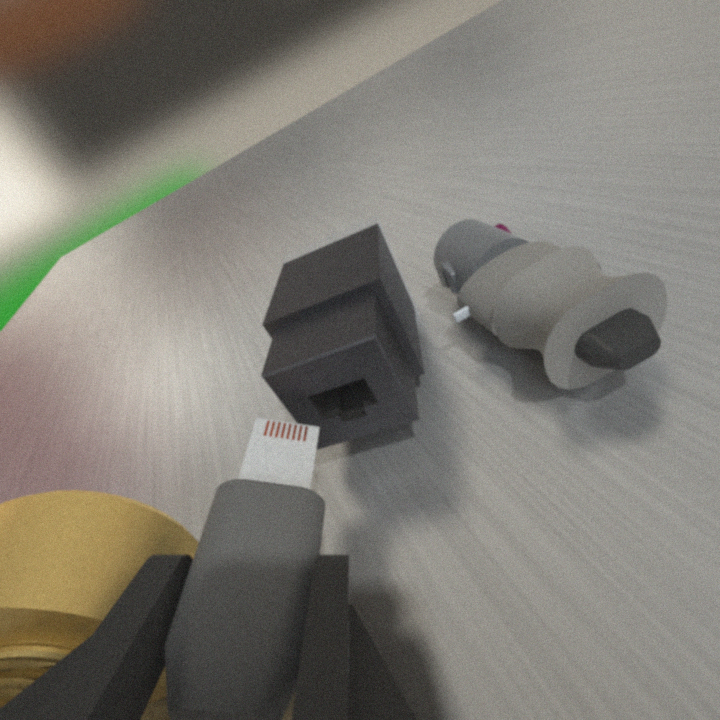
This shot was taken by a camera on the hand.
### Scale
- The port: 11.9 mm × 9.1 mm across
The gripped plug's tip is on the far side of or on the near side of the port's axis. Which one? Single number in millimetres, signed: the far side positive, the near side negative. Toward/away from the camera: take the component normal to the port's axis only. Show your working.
Leading end at [287, 432], port at [343, 400]
Gap along the axis ≈ 5.1 mm
Pushed straight in, it lands at [290, 413]
Its miss has a component of 19.9 px to the far side
Scale that way ≈ 3.7 px/mm
Offset = 19.9 / 3.7 = 5.4 mm
So: +5.4
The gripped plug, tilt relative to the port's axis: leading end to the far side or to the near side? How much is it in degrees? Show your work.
If it were straight, the gripped plug would be seen about 48° from end-on
It's seen about 52° from end-on
Its rear end leans 52 - 48 = 4° to the far side, so its leading end points to the near side
So: near side, 4°
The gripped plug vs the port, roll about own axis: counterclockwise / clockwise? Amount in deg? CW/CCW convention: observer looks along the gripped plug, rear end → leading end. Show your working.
Across its leading end, its midline runs from [256, 428] to [317, 437]
Matched to the port, that would run from [261, 439] to [314, 425]
So it's rolled about 34° clockwise
So: clockwise, 34°
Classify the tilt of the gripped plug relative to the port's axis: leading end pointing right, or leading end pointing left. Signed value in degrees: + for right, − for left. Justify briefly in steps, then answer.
Leading end at [287, 432]
30 mm back along its center line: [249, 603]
If it were straight, that would be at [254, 598]
The difference has a component of 4.5 px left
At about 7.45 px/mm, that's 4.5 / 7.45 = 0.6 mm
Its rear end leans asin(0.6 / 30) = 1° that way, so its leading end points right
So: +1
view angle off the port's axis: 43°
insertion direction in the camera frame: [0.02, -0.61, 0.79]
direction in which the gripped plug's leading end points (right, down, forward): [0.05, -0.66, 0.75]
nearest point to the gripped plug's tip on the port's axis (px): [341, 419]
